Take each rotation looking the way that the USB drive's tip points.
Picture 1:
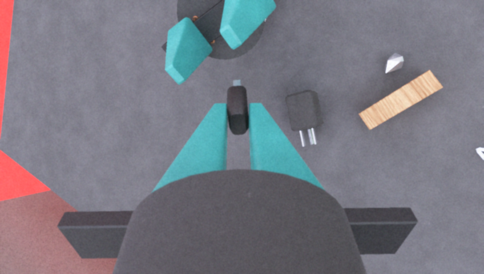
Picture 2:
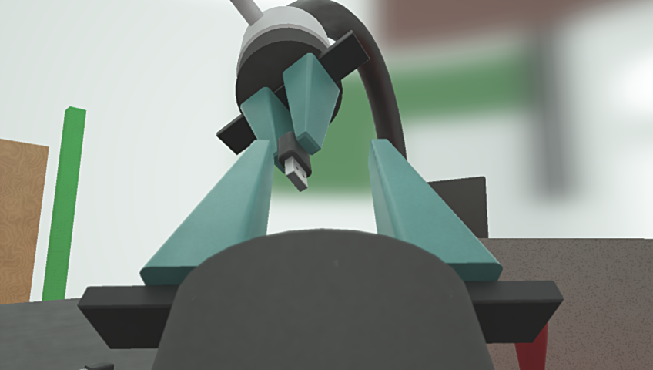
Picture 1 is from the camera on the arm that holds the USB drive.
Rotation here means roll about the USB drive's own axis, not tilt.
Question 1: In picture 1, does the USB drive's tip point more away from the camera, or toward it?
away
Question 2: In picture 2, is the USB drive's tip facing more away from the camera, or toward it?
toward
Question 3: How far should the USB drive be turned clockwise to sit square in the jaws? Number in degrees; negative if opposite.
+5
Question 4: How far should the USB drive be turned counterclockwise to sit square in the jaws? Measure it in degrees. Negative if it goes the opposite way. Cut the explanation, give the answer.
-5
